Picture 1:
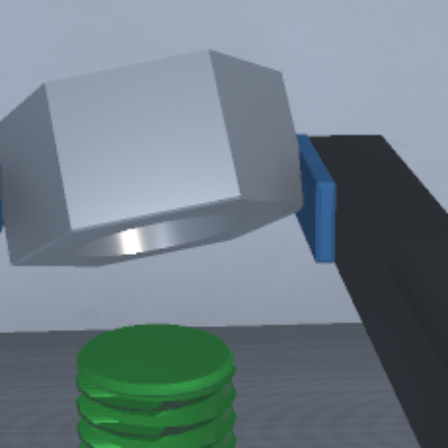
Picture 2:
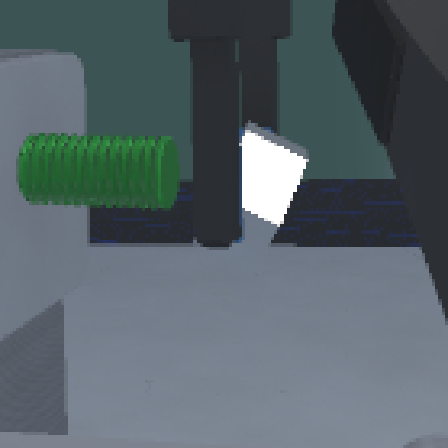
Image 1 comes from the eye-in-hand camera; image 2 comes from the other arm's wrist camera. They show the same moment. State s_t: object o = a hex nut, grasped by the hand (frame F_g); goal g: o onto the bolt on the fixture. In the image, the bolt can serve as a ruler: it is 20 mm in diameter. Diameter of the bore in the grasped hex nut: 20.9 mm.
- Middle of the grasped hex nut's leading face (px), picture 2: (221, 180)
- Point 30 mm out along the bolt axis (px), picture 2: (281, 176)
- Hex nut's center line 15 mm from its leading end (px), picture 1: (137, 117)
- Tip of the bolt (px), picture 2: (170, 172)
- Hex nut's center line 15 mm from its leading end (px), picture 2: (273, 206)
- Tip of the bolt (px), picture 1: (154, 352)
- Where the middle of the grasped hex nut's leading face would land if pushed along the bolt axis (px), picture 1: (163, 347)
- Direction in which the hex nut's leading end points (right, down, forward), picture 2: [-0.89, -0.42, 0.17]

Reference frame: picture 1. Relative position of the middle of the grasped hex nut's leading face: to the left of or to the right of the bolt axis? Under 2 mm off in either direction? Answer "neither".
neither

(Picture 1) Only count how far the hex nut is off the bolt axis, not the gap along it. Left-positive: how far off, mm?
-1.0 mm

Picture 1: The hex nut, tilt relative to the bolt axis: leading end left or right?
Right

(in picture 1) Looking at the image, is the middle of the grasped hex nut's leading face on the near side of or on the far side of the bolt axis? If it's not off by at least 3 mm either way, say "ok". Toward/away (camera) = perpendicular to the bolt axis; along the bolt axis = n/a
ok
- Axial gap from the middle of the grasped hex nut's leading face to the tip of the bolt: 14.2 mm
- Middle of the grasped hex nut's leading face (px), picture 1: (161, 236)

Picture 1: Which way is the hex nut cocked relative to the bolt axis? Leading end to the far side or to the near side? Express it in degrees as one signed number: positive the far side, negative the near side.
-26.5

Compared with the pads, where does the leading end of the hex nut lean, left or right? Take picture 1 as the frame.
Right
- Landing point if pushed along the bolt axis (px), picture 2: (169, 178)
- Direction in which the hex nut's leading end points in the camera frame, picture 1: [0.19, 0.95, -0.24]
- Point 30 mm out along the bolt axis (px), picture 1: (150, 110)

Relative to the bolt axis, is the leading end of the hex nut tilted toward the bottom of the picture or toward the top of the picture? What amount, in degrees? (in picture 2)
Up, 24.4°

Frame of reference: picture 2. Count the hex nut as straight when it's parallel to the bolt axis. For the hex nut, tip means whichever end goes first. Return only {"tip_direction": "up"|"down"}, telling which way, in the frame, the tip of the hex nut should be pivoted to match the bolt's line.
{"tip_direction": "down"}
